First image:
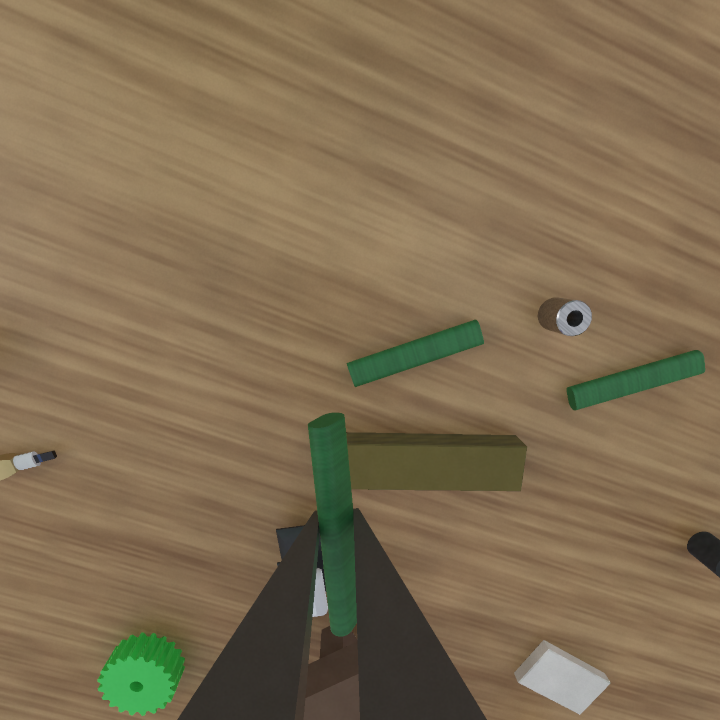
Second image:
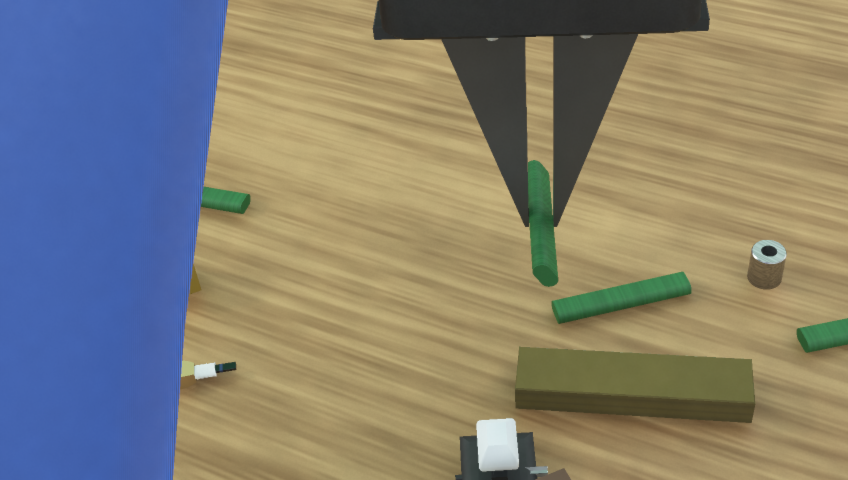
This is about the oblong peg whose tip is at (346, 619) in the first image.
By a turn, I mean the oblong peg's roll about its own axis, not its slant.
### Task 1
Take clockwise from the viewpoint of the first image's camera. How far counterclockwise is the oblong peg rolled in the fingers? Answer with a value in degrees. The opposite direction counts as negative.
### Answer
-32.0
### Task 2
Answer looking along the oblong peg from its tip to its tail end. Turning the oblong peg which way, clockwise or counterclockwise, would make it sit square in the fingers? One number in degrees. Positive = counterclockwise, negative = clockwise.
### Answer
-32.0
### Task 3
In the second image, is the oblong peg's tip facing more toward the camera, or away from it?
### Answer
Toward
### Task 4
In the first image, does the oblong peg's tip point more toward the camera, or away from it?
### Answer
Away
